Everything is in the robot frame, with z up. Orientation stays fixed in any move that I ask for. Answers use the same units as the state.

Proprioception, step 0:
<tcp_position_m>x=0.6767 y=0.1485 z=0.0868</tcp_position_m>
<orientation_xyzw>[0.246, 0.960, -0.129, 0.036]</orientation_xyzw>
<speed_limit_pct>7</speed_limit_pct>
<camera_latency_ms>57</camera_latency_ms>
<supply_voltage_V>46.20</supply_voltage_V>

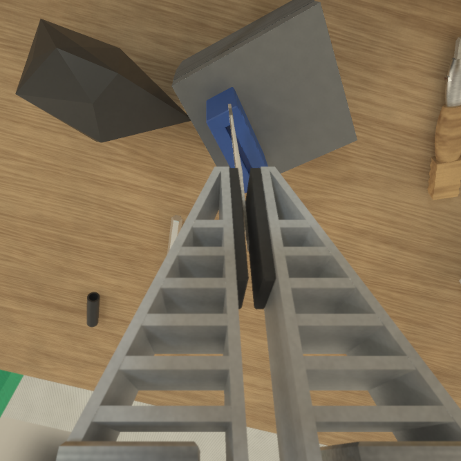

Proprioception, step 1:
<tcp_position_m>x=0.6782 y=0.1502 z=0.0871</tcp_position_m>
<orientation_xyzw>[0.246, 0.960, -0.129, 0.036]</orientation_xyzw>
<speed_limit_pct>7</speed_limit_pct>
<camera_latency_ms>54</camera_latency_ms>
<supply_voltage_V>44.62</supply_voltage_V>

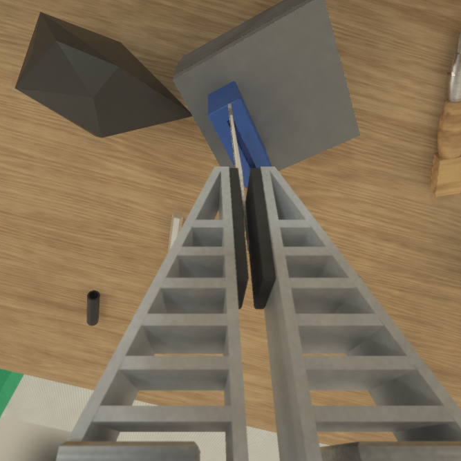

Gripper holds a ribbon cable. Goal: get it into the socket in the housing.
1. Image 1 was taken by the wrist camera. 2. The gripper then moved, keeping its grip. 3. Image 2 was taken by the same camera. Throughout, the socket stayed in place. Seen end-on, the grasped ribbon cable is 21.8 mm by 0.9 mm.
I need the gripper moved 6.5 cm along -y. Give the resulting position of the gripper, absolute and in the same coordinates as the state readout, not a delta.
x=0.6782 y=0.0852 z=0.0871
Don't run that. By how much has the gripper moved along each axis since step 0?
x=0.0015 y=0.0017 z=0.0003
